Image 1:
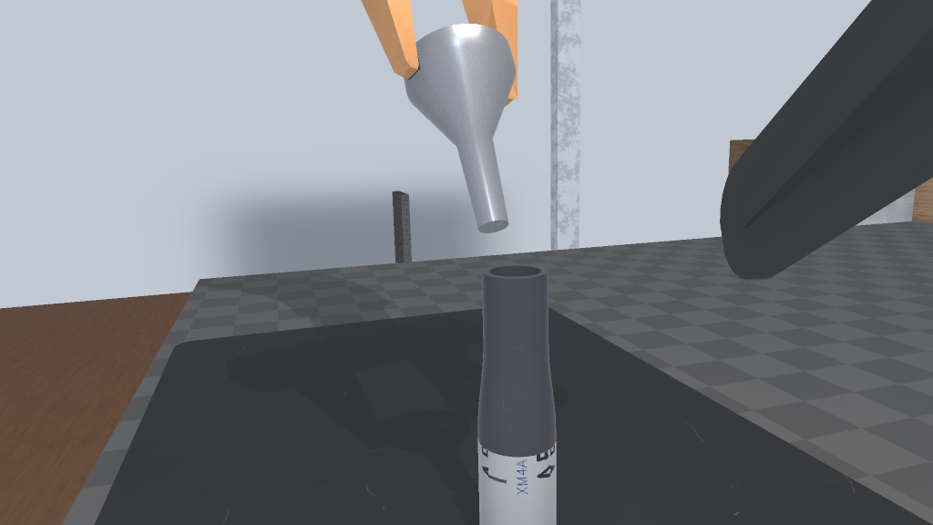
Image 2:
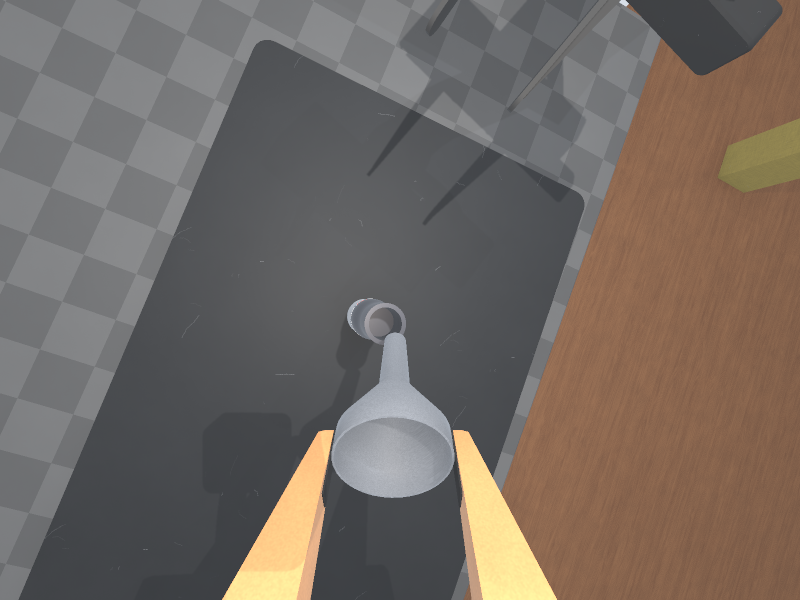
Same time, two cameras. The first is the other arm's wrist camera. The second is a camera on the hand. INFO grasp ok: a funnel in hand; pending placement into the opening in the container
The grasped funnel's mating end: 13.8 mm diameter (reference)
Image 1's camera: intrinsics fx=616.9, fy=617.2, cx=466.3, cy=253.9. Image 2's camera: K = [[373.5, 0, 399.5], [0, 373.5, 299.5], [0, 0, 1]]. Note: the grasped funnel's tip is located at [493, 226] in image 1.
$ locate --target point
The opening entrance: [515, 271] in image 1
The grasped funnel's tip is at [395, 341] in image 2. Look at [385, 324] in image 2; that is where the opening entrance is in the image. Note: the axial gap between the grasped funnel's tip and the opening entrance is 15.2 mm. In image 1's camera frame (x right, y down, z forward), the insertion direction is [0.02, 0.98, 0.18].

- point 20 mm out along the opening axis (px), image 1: [514, 214]
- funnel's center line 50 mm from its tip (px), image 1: [466, 107]
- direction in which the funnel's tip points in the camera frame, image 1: [0.19, 0.92, -0.33]
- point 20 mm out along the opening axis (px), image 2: [392, 326]
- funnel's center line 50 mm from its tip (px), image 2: [393, 414]
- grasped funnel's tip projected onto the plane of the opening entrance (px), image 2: [390, 338]
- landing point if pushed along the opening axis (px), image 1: [494, 268]
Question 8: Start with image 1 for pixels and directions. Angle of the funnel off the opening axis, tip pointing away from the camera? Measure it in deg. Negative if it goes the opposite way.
-29.5
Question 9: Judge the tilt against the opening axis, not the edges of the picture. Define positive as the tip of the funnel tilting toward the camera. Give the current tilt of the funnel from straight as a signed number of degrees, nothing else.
29.5
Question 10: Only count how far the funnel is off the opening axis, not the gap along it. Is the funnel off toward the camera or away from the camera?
away from the camera
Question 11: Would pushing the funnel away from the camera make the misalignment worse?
Yes
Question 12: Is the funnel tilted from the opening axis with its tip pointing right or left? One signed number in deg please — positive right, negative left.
11.3
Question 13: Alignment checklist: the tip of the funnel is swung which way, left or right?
right
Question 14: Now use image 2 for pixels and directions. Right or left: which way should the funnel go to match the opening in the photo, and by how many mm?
Left, 2.5 mm
